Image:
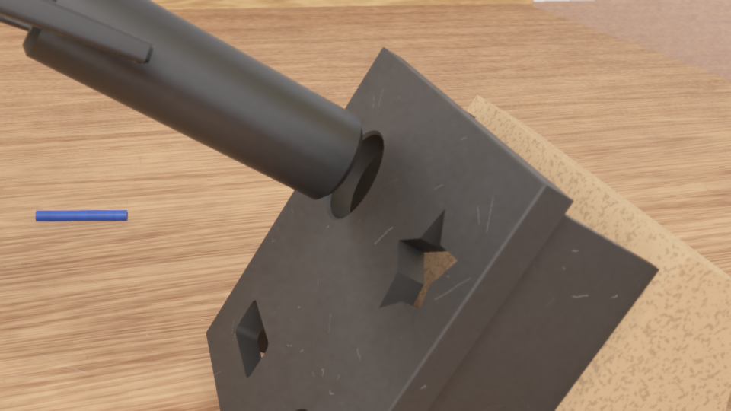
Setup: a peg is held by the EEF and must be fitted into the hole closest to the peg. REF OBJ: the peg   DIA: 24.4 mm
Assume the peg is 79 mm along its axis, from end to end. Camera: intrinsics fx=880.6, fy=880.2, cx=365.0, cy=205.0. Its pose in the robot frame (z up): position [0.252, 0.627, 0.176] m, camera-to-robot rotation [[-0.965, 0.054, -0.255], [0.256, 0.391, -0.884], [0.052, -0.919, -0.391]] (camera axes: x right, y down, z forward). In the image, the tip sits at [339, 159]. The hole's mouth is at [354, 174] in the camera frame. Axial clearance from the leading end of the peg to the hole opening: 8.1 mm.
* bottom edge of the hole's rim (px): [332, 215]
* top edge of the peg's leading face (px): [357, 124]
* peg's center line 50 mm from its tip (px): [164, 67]
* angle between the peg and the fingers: 8 degrees
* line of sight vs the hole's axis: 67 degrees
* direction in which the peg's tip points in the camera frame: [0.81, 0.41, 0.42]
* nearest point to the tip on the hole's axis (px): [329, 161]
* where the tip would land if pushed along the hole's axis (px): [364, 173]
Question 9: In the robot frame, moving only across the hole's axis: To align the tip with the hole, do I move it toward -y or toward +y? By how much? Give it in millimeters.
-y, 5.1 mm
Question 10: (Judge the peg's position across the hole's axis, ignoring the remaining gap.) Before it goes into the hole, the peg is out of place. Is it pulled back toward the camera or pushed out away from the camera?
Pulled back
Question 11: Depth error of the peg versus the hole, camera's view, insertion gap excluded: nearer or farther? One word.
nearer
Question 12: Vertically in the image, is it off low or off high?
High
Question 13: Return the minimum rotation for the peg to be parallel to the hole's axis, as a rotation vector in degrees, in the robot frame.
[0, 0, 0]
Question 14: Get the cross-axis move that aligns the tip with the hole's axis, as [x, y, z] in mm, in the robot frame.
[1.4, -5.1, -2.4]
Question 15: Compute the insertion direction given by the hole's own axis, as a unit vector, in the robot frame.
[-0.87, 0.00, -0.50]
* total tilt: 0 degrees
